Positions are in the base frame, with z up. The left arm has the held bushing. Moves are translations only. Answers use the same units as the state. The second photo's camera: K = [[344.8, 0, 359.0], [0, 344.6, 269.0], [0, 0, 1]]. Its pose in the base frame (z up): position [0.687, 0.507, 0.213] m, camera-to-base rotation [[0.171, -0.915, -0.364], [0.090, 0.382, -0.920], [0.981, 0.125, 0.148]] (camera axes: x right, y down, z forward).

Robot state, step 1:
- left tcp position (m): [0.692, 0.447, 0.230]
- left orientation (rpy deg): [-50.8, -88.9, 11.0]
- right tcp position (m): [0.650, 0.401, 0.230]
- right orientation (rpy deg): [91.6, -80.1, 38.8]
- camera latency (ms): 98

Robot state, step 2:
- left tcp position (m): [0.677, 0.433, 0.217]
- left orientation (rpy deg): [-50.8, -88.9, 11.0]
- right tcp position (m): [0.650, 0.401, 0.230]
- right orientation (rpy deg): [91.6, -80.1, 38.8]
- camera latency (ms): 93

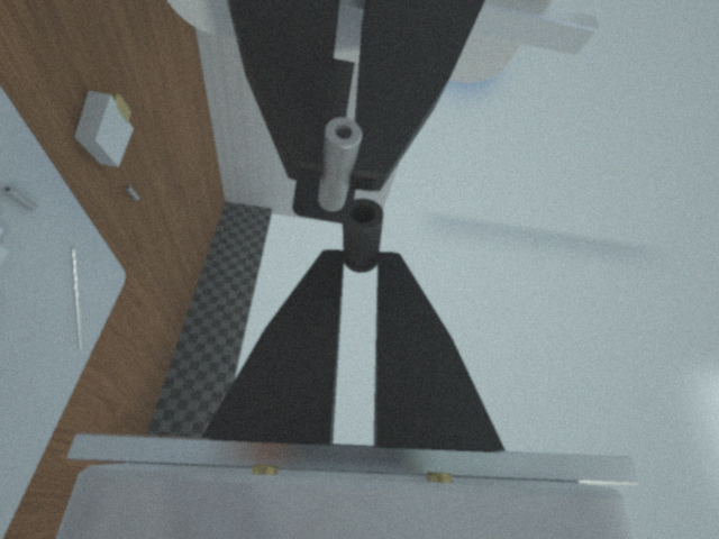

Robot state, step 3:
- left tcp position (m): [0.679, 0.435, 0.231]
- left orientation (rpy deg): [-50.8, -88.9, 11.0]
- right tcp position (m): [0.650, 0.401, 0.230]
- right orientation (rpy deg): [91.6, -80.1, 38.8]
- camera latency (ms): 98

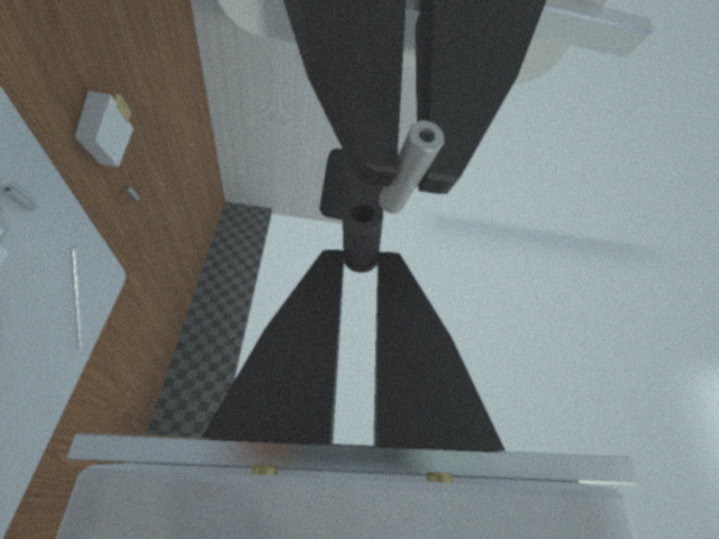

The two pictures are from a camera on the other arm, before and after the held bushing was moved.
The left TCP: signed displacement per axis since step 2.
[0.002, 0.002, 0.014]
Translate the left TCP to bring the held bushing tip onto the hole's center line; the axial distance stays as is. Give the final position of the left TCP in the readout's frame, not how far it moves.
[0.683, 0.428, 0.224]
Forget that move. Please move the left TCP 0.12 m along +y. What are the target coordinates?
[0.679, 0.555, 0.231]
